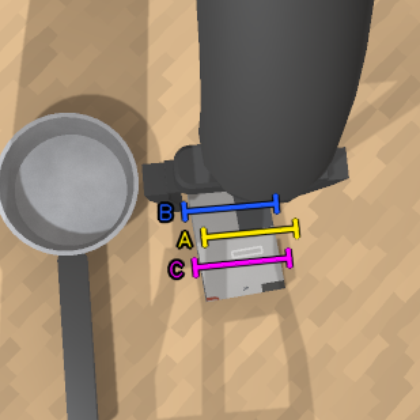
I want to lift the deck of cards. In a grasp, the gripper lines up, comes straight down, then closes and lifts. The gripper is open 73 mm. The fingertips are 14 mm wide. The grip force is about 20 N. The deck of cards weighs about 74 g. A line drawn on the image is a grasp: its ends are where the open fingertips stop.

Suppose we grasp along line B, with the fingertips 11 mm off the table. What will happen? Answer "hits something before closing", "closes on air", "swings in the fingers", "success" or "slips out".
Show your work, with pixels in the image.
Open fingertips: (184, 211) and (276, 203)
Way in: clear.
The fingers overlap it by 6 mm from their tips.
Width at the pads: 62 mm
Once gripped, the pads press on it about 5° from head-on.
Weight: about 74 g
Center of mass: (235, 241), 27 mm horizontally from the middle of where it's gripped
The pads can hold that.
Answer: success
